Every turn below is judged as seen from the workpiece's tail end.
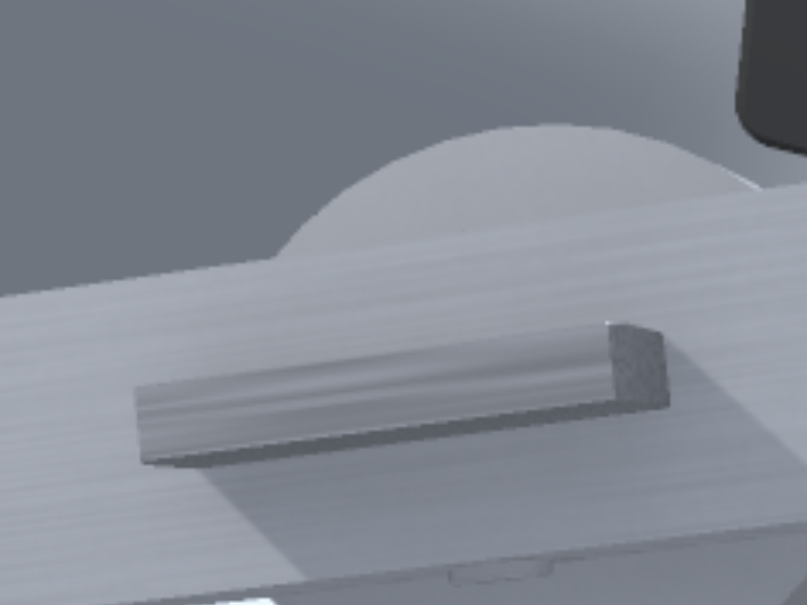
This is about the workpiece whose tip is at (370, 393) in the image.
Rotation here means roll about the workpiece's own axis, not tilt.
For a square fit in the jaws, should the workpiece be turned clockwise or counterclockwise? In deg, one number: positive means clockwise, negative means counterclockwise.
-24
